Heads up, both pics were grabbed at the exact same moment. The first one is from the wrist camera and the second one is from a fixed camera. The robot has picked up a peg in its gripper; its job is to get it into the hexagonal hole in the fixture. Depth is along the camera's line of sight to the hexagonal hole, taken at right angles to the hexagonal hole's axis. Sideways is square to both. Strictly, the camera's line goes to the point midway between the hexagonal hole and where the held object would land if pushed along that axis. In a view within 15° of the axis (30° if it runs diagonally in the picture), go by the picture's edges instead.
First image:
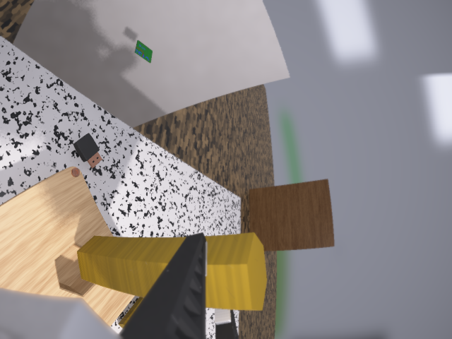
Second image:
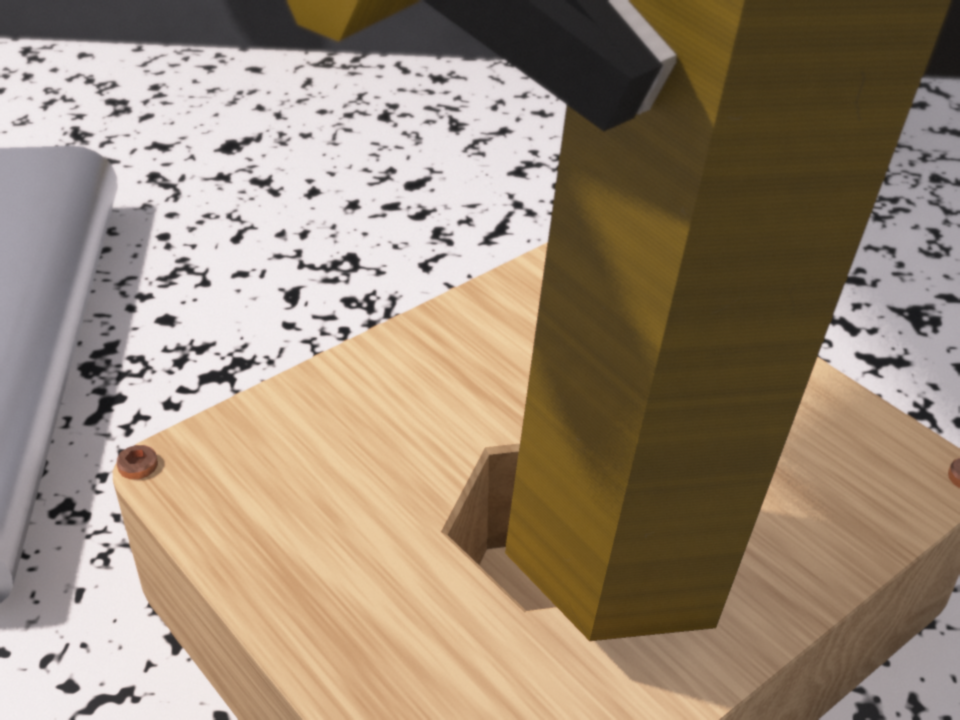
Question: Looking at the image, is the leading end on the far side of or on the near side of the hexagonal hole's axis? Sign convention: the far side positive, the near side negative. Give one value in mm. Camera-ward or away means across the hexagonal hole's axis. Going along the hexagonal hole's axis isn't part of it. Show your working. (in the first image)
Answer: The first image: leading end at [97, 261], hexagonal hole at [78, 270]
The second image: leading end at [626, 542], hexagonal hole at [565, 517]
Let g be the gap along the axis, d the offset away from the first image's camera, and s the offset downward in the first image
s ≈ -12.1 mm
In the first image it looks 10.6 mm out along the axis: 0.46 g + 0.89 d + 0.07 s = 10.6
In the second image it looks -3.0 mm out along the axis: 0.67 g - 0.73 d + 0.17 s = -3.0
Solving: g = 8.1 mm, d = 8.7 mm
Answer: 8.7
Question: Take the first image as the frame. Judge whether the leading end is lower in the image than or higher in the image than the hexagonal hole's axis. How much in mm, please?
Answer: 12.1 mm higher
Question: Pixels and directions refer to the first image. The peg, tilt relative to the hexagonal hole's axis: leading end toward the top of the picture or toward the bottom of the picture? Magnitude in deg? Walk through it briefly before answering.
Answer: Leading end at [97, 261]
50 mm back along its center line: [145, 269]
If it were straight, that would be at [141, 274]
The difference has a component of 6.4 px toward the top of the picture
At about 1.65 px/mm, that's 6.4 / 1.65 = 3.9 mm
Its back end leans asin(3.9 / 50) = 4° that way, so its leading end points toward the bottom of the picture
Answer: 4° down
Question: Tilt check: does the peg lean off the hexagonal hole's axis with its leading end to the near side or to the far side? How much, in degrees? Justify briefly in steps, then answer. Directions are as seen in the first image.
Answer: If it were straight, the peg would be seen about 31° from end-on
It's seen about 35° from end-on
Its back end leans 35 - 31 = 4° to the far side, so its leading end points to the near side
Answer: 4° to the near side
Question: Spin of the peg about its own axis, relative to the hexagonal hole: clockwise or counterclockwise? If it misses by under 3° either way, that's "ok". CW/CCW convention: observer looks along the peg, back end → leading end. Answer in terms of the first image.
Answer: ok
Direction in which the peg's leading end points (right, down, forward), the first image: [-0.93, 0.17, 0.32]
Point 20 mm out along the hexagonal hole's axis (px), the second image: [572, 432]
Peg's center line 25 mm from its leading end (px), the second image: [652, 438]
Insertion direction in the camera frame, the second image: [-0.01, 0.75, 0.66]
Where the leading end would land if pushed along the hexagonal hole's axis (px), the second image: [621, 575]
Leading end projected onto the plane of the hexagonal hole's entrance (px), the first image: [92, 259]
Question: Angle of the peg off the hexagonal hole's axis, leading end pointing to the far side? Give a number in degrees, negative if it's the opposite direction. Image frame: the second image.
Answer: 4
